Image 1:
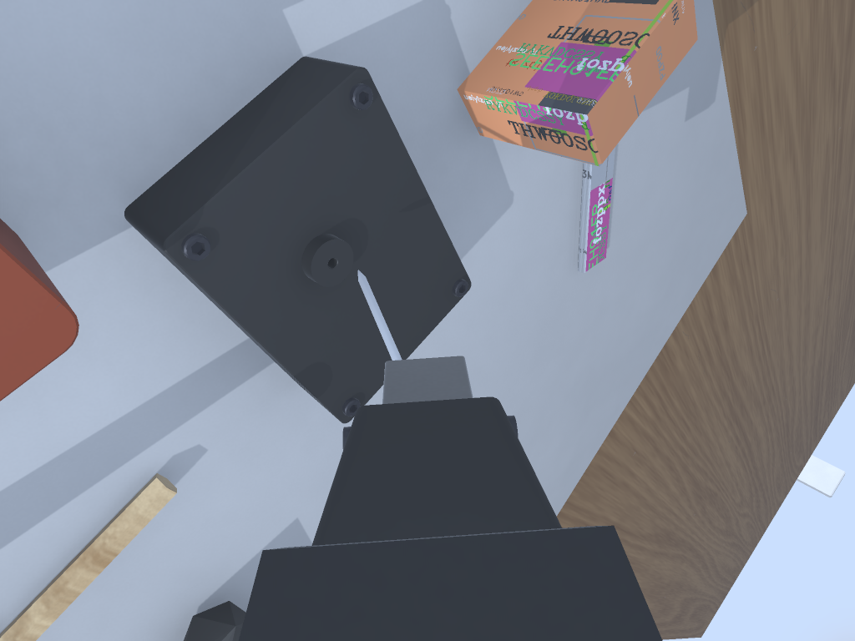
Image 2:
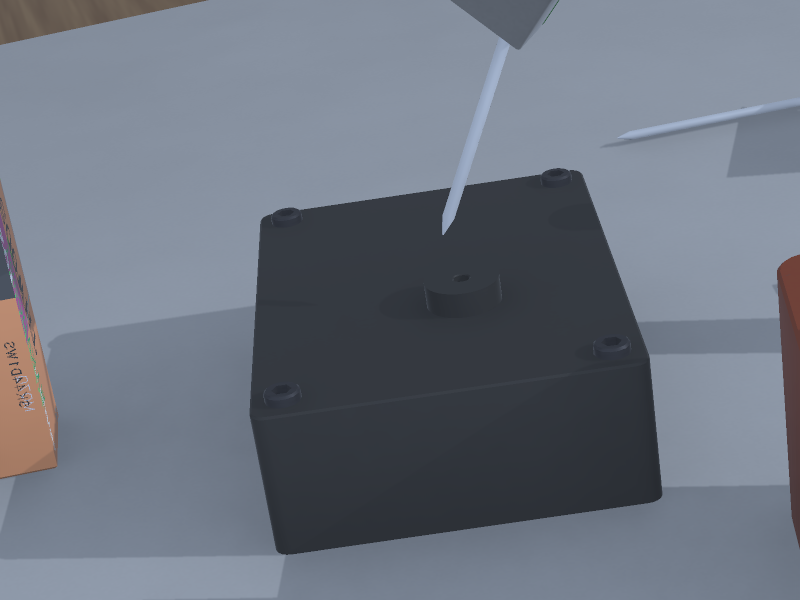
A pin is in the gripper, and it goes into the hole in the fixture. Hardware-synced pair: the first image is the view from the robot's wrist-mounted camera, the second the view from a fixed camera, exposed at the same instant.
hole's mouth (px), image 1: (332, 263)
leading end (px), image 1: (358, 270)
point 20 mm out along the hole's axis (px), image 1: (380, 290)
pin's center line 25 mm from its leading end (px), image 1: (390, 345)
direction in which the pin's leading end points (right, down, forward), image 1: [-0.37, -0.73, 0.57]
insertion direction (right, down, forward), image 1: [-0.66, -0.39, 0.64]
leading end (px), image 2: (442, 234)
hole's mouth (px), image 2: (461, 277)
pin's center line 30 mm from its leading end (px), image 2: (496, 67)
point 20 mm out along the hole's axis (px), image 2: (446, 170)
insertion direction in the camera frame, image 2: [0.14, 0.90, 0.42]
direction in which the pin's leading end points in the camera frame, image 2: [-0.29, 0.92, 0.26]
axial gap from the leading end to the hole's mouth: 8.1 mm
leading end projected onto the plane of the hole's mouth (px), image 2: (448, 277)
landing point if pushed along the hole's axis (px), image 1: (340, 260)
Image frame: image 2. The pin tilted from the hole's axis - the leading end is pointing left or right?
left
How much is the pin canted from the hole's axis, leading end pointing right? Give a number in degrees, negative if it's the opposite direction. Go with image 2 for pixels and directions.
-25
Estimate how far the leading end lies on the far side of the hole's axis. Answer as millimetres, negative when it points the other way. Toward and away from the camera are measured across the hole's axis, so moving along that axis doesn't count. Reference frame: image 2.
0.9
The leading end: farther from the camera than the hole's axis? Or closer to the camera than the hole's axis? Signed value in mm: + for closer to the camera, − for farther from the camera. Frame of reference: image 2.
-0.9
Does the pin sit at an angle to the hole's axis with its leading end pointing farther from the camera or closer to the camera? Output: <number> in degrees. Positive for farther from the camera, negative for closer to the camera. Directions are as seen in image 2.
-9
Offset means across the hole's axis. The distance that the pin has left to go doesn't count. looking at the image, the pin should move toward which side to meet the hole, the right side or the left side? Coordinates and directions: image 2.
the right side
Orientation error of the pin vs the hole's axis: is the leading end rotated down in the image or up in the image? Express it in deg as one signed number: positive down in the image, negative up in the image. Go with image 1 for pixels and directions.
-27
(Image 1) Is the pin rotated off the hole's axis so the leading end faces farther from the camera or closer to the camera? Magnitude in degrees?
0°
